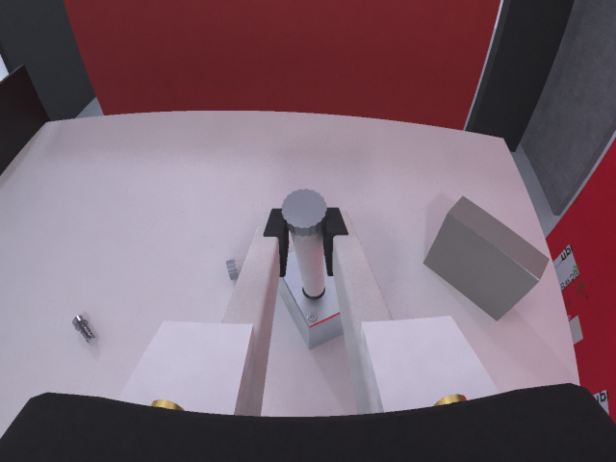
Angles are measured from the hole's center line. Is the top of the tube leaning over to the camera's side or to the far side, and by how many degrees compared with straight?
To the camera's side, 12 degrees.
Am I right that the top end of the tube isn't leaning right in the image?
Yes
